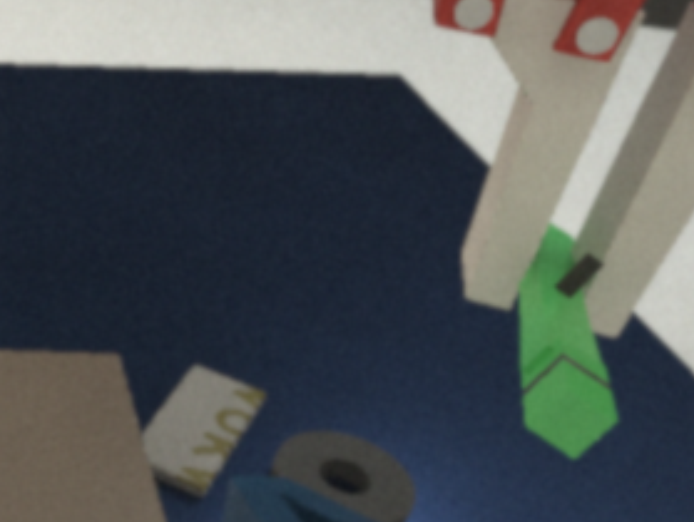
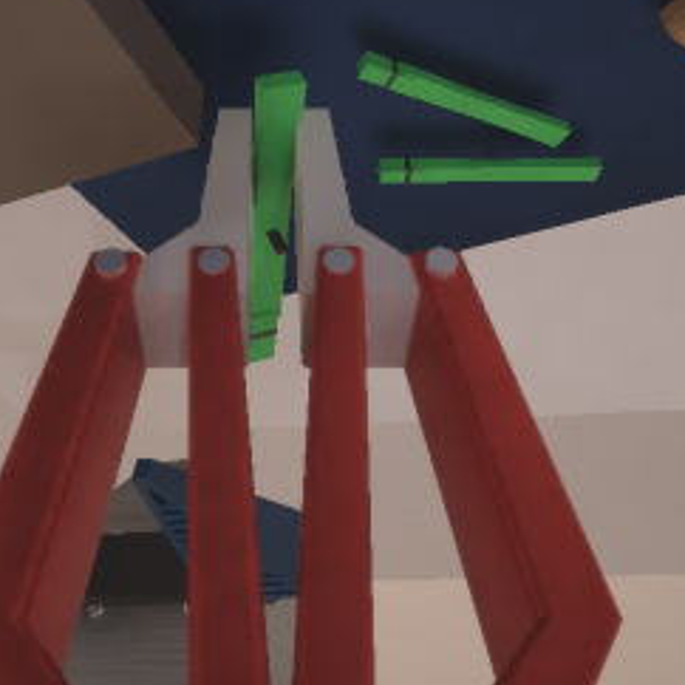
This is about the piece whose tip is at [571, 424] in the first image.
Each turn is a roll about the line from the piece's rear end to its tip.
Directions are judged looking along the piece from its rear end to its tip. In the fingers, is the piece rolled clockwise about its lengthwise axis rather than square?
No
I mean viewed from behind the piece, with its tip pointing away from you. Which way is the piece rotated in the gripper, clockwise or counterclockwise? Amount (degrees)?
Counterclockwise, 20°
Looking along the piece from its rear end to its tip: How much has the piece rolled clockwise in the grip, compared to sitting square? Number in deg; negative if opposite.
-20
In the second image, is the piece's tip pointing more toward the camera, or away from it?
Away
